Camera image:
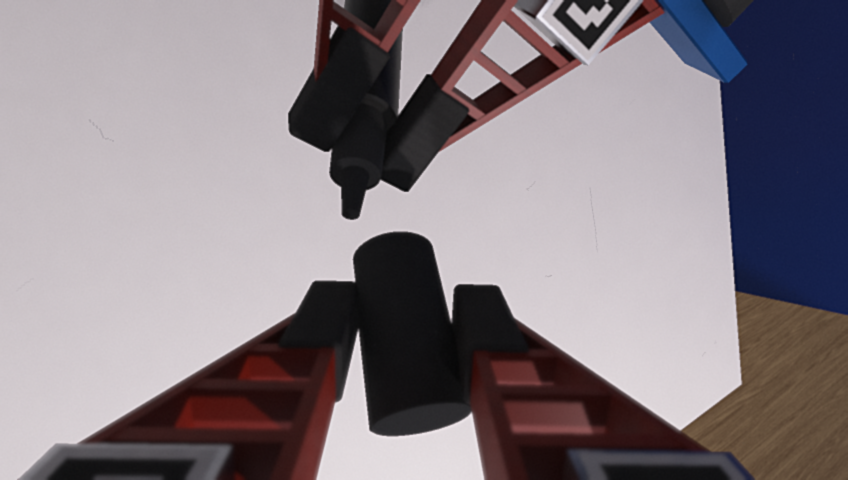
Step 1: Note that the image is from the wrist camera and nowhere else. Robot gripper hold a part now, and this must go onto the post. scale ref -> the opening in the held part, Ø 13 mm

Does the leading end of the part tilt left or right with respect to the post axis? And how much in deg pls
left, 10°

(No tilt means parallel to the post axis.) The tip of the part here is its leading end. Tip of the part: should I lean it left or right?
Right.

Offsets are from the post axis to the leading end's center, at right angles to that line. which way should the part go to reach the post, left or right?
left

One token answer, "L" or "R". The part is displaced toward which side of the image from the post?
R

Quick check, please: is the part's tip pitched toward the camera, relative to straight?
No

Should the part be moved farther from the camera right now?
No

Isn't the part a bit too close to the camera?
No
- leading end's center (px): (393, 255)
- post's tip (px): (350, 214)
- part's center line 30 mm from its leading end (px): (418, 398)
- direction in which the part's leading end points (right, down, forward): [-0.18, -0.80, 0.58]
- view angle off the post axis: 55°
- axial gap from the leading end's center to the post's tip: 4.2 mm
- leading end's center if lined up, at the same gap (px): (348, 232)
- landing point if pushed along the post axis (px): (394, 238)
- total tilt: 11°
